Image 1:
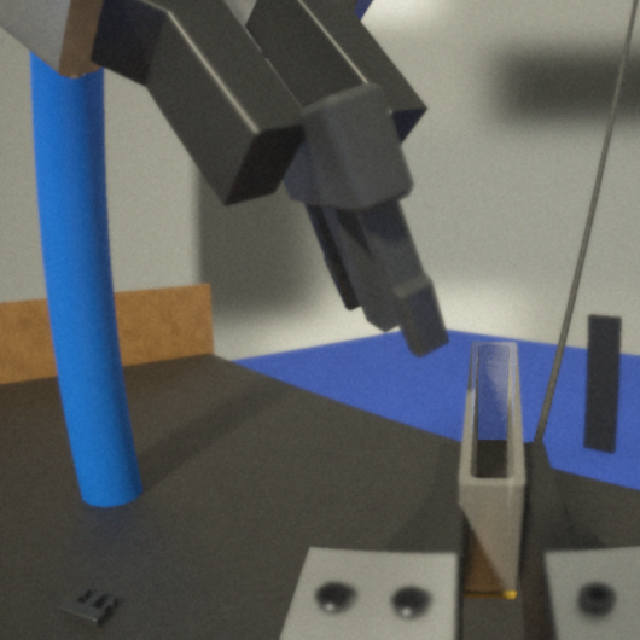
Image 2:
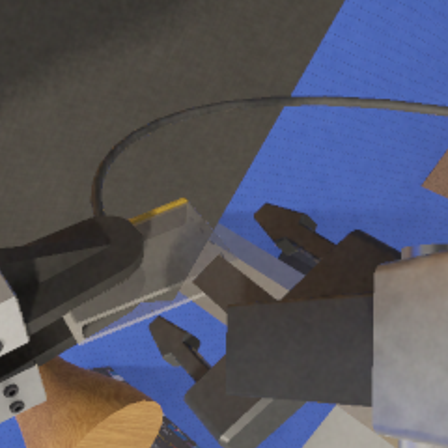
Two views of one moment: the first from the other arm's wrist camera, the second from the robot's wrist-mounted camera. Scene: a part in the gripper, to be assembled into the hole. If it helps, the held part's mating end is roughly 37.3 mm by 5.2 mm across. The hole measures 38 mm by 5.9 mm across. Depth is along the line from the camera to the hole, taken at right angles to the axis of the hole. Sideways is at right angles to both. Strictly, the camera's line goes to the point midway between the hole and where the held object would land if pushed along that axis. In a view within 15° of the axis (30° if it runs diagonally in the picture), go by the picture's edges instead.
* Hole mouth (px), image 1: (493, 400)
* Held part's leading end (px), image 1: (389, 322)
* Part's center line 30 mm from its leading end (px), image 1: (323, 146)
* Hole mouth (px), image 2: (157, 303)
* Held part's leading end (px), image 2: (211, 273)
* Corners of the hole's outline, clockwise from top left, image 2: (81, 325), (233, 264), (230, 281), (83, 340)
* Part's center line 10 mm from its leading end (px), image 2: (237, 295)
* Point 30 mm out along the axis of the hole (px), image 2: (225, 400)
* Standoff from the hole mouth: 10.3 mm
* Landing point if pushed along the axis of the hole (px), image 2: (186, 241)
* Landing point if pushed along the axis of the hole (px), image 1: (393, 376)
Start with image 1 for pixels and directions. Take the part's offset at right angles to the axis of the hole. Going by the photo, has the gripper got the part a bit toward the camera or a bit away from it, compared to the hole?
A bit away from the camera, 8.3 mm.
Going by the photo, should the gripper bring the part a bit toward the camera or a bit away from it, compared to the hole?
A bit toward the camera, 8.3 mm.
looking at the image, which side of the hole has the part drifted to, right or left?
left
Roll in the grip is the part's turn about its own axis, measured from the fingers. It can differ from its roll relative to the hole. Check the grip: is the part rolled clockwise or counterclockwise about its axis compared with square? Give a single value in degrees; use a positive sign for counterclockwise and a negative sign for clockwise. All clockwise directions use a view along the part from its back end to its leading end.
-25
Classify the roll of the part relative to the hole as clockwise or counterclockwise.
Counterclockwise
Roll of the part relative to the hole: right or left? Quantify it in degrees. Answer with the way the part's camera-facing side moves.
Right, 34°
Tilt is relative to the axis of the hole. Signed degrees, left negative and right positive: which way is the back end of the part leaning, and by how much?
-17°
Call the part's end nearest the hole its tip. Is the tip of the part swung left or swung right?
It's swung right.
